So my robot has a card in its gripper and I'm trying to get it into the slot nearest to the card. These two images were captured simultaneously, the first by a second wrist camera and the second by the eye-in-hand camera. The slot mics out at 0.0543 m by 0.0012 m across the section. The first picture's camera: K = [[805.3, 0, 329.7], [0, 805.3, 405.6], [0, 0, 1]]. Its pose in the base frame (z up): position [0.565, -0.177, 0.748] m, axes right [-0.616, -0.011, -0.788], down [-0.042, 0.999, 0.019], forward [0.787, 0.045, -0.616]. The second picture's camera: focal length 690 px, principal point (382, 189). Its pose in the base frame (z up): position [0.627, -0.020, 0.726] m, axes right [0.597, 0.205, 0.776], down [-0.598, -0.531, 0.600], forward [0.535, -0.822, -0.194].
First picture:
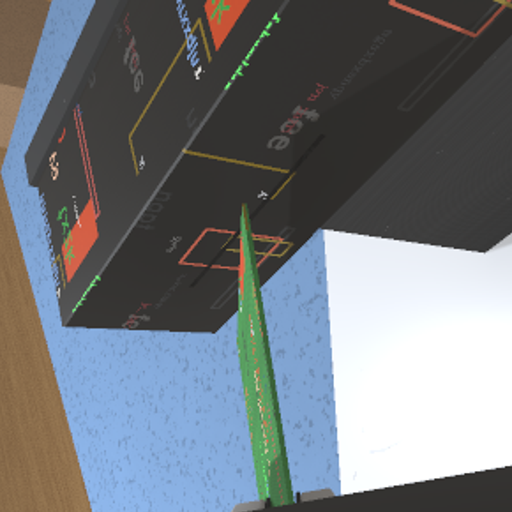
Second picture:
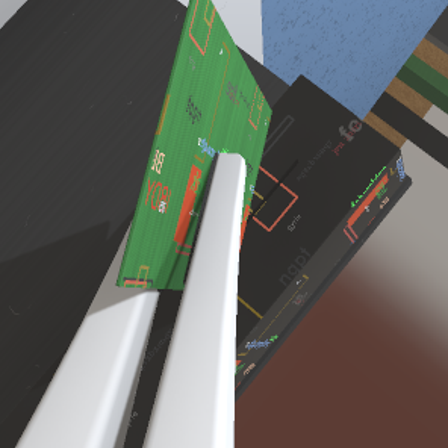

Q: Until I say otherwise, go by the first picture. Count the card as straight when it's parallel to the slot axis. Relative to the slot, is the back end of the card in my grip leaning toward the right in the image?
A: No
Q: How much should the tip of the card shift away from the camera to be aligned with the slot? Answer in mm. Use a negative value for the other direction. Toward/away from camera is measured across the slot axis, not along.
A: -7
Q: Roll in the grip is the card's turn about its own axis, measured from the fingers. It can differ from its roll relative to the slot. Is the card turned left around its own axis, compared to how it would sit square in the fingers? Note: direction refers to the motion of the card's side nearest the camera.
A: no
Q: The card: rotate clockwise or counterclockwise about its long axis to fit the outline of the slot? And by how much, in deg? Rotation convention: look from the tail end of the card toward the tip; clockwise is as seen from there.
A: clockwise, 28°
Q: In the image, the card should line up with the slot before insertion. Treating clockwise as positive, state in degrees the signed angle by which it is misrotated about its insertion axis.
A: -28°
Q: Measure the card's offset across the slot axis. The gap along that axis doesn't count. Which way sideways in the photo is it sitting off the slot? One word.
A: left
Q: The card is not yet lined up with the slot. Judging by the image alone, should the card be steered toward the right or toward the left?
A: Toward the right
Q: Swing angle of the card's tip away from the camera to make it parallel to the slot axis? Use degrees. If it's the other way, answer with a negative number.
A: -4
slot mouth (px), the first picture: (249, 219)
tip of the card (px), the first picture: (240, 282)
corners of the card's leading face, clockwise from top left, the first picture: (241, 207), (246, 207), (240, 339), (236, 339)
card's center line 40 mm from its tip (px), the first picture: (268, 464)
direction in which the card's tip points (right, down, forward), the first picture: [-0.17, -0.92, 0.36]
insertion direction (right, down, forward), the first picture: [-0.26, -0.92, 0.30]
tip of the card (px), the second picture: (250, 199)
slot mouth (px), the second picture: (240, 228)
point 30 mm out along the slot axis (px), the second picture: (209, 209)
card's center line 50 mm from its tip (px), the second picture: (209, 167)
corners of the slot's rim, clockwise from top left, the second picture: (294, 161), (297, 163), (185, 297), (182, 295)
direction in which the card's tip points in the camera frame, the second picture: [-0.01, 0.16, 0.99]
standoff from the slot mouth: 10 mm
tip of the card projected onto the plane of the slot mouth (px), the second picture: (258, 206)
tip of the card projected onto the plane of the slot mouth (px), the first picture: (230, 242)
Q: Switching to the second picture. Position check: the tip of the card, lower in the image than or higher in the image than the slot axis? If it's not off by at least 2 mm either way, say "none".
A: higher
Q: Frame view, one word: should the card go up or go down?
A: down
